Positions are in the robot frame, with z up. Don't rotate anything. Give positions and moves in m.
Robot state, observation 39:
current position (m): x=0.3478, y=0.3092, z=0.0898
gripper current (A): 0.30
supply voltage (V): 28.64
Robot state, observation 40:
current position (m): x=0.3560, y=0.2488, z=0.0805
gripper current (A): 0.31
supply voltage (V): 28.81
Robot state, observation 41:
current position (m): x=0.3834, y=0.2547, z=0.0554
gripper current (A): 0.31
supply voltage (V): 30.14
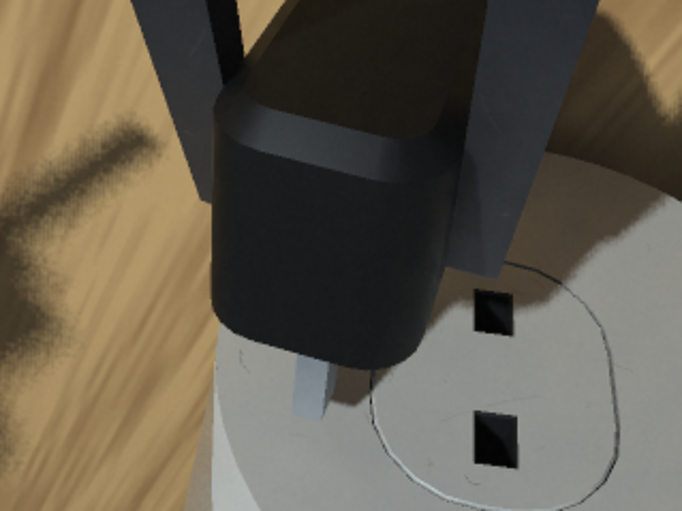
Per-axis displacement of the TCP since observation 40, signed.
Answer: x=0.0274, y=0.0059, z=-0.0251
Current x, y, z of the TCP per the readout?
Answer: x=0.3834, y=0.2547, z=0.0554
